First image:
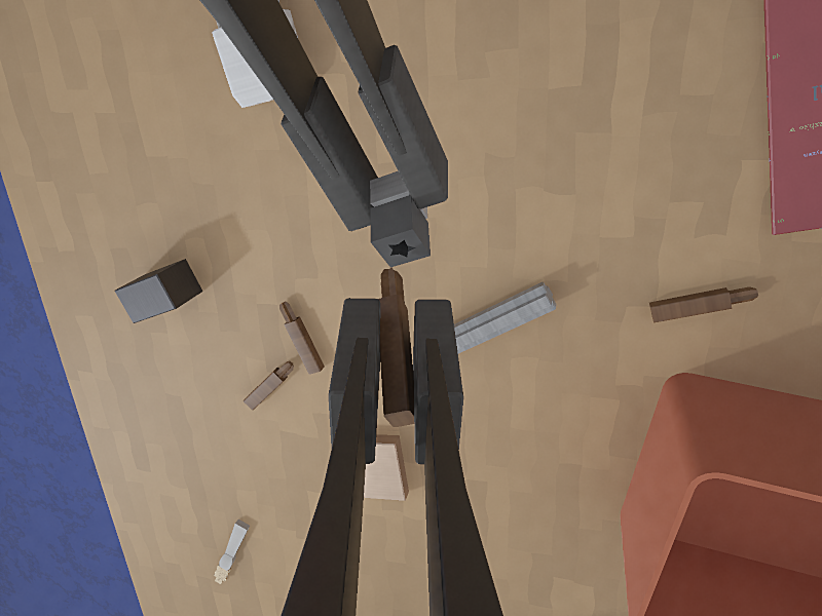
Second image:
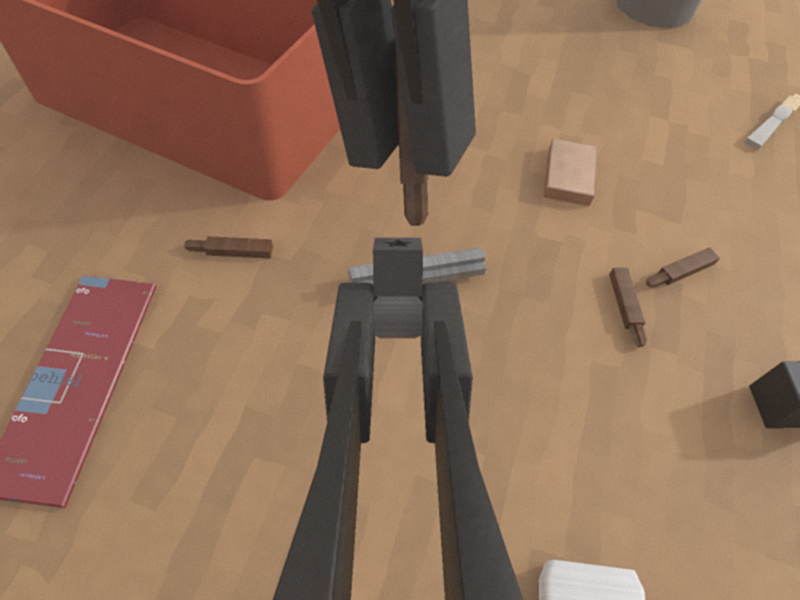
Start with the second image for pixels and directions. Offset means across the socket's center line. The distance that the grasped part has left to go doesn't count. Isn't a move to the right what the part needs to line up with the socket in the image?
No
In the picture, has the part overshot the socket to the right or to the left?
It has overshot to the right.
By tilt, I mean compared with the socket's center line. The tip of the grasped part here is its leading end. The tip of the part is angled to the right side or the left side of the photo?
It is angled to the right side.
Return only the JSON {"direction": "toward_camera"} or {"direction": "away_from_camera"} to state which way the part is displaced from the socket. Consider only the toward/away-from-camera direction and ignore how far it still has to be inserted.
{"direction": "away_from_camera"}
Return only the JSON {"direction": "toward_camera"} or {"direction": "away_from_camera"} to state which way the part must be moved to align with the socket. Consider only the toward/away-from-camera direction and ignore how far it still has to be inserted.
{"direction": "toward_camera"}
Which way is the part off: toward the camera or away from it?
Away from the camera, 2.6 mm.
